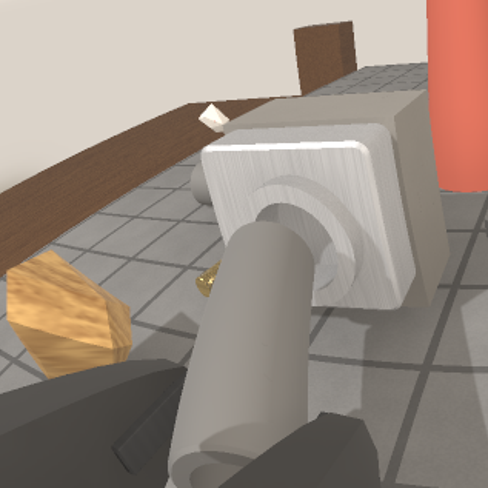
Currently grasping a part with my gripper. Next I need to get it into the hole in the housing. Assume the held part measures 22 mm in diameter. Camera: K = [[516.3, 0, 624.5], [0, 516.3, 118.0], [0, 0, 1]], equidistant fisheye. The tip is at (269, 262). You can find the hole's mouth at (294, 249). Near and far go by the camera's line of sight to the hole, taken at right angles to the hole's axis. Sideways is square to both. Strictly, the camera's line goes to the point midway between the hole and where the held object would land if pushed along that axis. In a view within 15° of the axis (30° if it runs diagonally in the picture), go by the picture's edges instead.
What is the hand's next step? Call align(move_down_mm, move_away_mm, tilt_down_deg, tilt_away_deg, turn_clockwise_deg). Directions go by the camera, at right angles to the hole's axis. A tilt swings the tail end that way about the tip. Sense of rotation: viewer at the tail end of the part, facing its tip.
align(2.1, 2.0, -17, 13, 0)
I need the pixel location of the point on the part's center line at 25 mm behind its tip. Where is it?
(255, 335)
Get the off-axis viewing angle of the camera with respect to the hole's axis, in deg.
43
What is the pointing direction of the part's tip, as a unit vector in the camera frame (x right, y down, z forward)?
[-0.44, -0.32, 0.84]
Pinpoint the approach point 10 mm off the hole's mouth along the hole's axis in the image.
(276, 269)
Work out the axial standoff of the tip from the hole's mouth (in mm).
12
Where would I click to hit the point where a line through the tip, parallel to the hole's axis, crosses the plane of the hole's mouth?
(292, 238)
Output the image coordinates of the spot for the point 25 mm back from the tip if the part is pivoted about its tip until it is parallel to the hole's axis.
(214, 326)
